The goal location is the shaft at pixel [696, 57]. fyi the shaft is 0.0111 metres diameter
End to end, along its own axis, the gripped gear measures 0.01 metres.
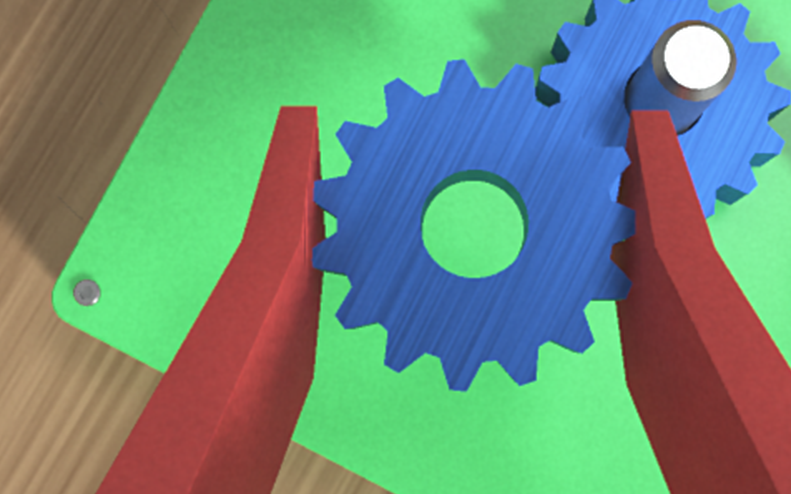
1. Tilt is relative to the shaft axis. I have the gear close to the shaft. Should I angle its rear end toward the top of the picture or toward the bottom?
Top

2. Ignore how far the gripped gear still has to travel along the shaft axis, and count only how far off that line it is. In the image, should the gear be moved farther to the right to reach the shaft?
Yes

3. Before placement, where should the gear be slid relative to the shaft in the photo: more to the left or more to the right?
It should be slid more to the right.

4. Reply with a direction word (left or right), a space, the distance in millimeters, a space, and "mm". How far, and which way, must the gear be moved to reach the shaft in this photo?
right 29.9 mm

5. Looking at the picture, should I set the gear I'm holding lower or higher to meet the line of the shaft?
higher

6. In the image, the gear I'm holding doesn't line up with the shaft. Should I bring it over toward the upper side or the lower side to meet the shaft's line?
upper

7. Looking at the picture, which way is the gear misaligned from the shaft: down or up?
Down
